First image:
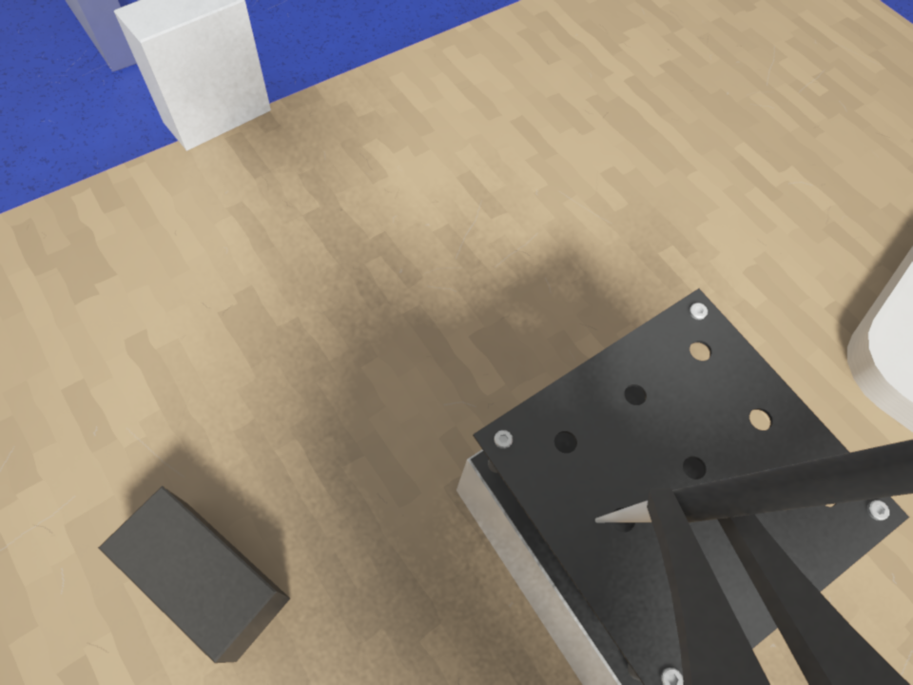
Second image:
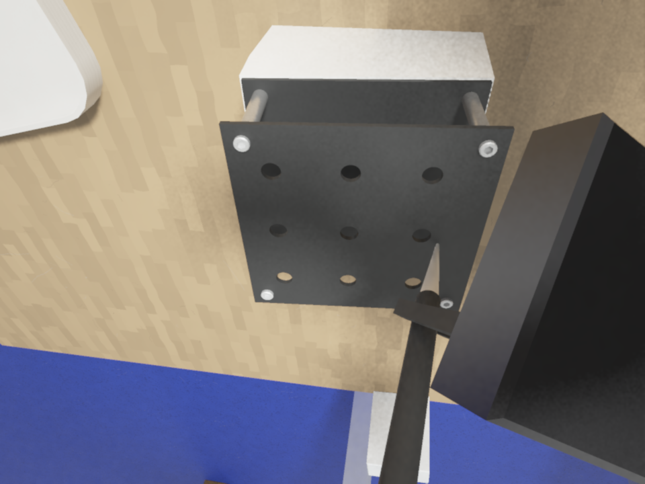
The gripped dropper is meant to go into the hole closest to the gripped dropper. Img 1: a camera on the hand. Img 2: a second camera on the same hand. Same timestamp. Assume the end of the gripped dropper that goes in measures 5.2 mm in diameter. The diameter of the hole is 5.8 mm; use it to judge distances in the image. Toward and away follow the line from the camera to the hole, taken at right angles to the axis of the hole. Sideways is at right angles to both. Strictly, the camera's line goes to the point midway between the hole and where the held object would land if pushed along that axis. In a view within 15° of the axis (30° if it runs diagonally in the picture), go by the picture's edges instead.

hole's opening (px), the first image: [623, 519]
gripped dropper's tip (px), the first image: [597, 520]
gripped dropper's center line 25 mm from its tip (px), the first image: [657, 510]
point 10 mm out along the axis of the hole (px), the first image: [634, 513]
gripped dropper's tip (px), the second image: [437, 244]
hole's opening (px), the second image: [421, 235]
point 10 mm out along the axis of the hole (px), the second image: [424, 258]
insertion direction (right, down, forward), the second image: [0.08, -0.69, 0.72]
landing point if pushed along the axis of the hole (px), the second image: [437, 244]
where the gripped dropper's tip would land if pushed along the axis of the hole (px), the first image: [596, 520]
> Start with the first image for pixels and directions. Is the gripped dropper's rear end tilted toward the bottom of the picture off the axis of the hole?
yes
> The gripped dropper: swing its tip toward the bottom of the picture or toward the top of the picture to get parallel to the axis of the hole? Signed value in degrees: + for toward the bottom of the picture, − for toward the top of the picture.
+10
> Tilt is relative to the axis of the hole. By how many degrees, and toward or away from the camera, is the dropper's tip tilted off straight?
14 degrees, toward the camera.
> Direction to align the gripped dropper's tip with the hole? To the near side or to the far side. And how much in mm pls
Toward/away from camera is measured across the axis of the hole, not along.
5.7 mm to the far side
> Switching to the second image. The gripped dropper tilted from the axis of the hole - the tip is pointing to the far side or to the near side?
far side
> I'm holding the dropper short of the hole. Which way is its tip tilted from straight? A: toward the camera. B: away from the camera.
B
